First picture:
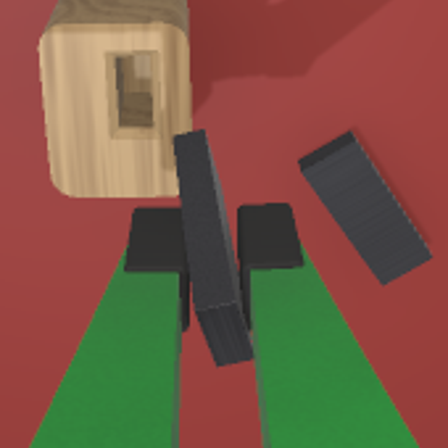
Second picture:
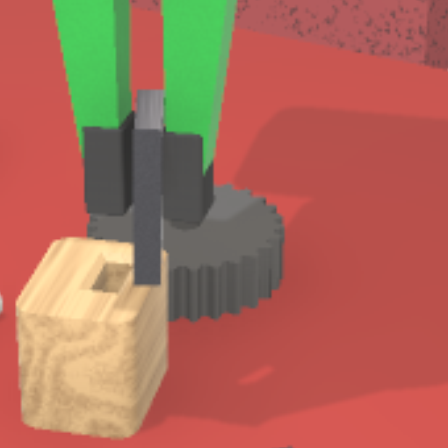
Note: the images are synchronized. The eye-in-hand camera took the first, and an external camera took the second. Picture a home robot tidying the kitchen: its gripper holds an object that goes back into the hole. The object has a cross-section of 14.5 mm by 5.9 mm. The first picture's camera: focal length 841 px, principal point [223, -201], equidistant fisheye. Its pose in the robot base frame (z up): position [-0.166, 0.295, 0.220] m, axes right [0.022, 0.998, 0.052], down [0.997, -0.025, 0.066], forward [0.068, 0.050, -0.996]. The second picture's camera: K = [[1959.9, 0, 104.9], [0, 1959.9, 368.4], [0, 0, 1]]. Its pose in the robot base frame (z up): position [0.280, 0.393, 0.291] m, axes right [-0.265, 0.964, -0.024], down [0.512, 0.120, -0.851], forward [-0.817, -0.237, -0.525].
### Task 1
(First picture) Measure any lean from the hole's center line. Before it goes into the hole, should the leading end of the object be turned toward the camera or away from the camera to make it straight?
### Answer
away

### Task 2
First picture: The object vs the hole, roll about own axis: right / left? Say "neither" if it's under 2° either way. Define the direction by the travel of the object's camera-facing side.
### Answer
left

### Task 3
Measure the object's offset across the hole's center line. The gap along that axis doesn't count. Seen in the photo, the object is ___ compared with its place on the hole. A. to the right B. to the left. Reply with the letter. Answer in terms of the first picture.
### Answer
A

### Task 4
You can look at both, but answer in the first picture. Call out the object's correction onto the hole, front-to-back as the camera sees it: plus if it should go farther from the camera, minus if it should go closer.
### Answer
-9 mm

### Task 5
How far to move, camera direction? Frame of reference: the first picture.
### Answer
9 mm toward the camera.

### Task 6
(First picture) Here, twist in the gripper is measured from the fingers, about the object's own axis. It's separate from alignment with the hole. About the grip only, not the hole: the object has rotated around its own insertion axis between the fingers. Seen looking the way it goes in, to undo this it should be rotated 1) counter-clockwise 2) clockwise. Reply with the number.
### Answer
2

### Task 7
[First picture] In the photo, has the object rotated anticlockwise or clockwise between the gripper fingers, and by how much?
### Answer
It has rotated 11° anticlockwise between the fingers.
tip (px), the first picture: [197, 161]
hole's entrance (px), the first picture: [133, 96]
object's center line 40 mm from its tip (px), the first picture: [224, 325]
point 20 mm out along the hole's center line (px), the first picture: [128, 144]
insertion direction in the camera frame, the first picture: [-0.05, -0.07, 1.00]
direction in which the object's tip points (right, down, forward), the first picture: [-0.12, -0.24, 0.96]
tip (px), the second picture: [148, 265]
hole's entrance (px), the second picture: [111, 272]
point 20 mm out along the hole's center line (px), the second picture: [109, 194]
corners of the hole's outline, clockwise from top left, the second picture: [106, 255], [133, 258], [116, 289], [88, 286]
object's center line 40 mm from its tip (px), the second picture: [149, 118]
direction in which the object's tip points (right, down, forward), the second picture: [0.01, 0.73, 0.68]
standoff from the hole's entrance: 9 mm
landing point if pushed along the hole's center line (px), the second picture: [148, 298]
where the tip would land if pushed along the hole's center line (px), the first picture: [196, 140]

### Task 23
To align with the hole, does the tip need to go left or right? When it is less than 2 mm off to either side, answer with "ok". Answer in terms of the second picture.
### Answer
left

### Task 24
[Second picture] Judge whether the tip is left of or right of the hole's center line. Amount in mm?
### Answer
right, 8 mm
